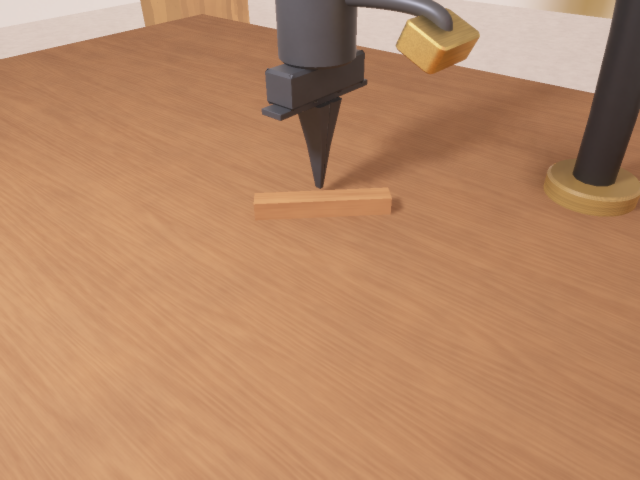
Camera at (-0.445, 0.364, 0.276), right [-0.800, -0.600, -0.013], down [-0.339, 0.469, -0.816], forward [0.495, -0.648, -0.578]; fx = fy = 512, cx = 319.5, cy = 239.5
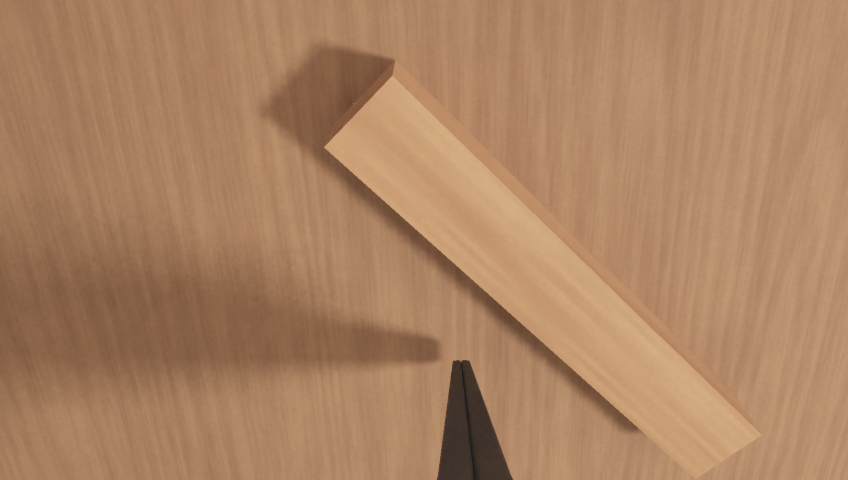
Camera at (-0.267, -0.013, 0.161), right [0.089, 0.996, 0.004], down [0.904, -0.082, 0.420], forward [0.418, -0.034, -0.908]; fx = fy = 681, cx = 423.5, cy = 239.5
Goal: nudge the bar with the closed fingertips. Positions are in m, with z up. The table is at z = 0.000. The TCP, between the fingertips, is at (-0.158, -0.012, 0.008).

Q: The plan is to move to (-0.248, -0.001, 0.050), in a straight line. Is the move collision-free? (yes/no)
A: yes
